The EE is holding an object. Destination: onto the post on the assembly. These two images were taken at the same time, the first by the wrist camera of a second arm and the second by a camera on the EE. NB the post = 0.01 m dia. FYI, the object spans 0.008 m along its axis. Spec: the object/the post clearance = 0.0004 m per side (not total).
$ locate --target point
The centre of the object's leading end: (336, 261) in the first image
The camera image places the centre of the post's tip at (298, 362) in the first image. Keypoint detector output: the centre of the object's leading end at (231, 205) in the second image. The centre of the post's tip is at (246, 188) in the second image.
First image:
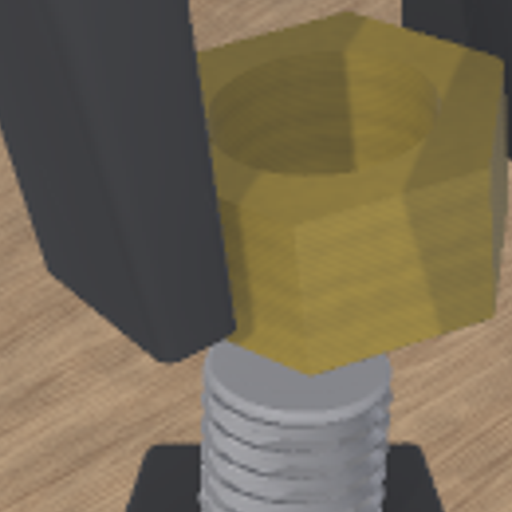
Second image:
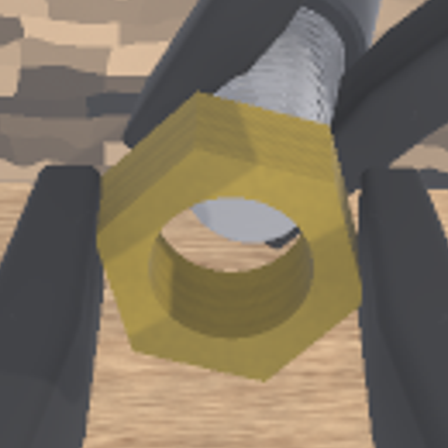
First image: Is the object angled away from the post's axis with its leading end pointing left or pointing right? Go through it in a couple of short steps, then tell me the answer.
Leading end at (336, 261)
10 mm back along its center line: (320, 82)
If it were straight, that would be at (348, 72)
The difference has a component of 27.8 px left
At about 21.93 px/mm, that's 27.8 / 21.93 = 1.3 mm
Its back end leans asin(1.3 / 10) = 7° that way, so its leading end points right
Answer: Right

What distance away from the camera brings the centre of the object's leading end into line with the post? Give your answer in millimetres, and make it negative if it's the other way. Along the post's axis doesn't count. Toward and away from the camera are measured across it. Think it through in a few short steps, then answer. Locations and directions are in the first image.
The first image: leading end at (336, 261), post at (298, 362)
The second image: leading end at (231, 205), post at (246, 188)
Let g be the gap along the axis, d the offset away from the first image's camera, and s the offset to the right in the first image
s ≈ 1.6 mm
In the first image it looks 5.0 mm out along the axis: 0.84 g + 0.55 d = 5.0
In the second image it looks 1.4 mm out along the axis: 0.5 g + 0.79 d - 0.35 s = 1.4
Solving: g = 7.4 mm, d = -2.2 mm
Answer: 2.2

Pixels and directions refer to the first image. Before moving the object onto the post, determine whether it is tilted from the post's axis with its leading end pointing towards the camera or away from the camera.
Away

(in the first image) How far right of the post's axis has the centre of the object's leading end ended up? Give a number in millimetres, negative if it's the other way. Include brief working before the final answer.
Leading end at (336, 261), post at (298, 362)
Gap along the axis ≈ 7.3 mm
Pushed straight on, it lands at (328, 386)
Its miss has a component of 31.6 px right
Scale that way ≈ 19.64 px/mm
Offset = 31.6 / 19.64 = 1.6 mm
Answer: 1.6
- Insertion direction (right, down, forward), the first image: [-0.06, 0.82, 0.57]
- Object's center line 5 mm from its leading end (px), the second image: (231, 242)
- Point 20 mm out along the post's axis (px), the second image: (198, 336)
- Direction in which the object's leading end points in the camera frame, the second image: [-0.01, -0.47, 0.88]
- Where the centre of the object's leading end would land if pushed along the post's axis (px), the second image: (247, 156)
